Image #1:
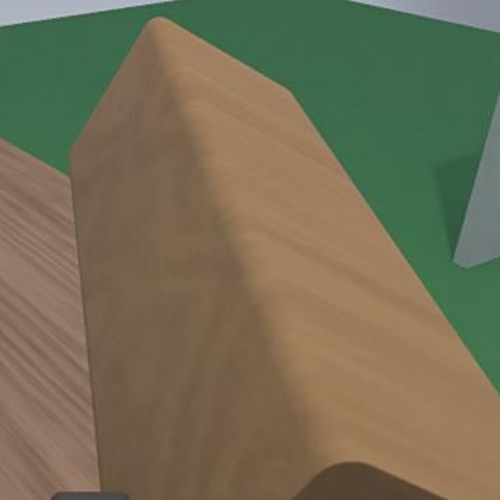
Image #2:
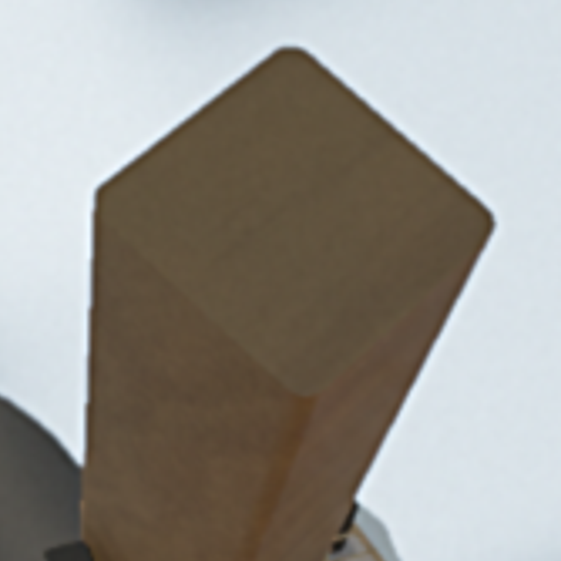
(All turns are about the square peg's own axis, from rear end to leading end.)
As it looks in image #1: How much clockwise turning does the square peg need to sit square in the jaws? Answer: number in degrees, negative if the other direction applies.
-28.1
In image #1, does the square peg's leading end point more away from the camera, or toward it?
Away
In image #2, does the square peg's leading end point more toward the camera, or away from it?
Toward
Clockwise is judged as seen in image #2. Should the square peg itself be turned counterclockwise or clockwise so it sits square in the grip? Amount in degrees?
Clockwise, 28.1°
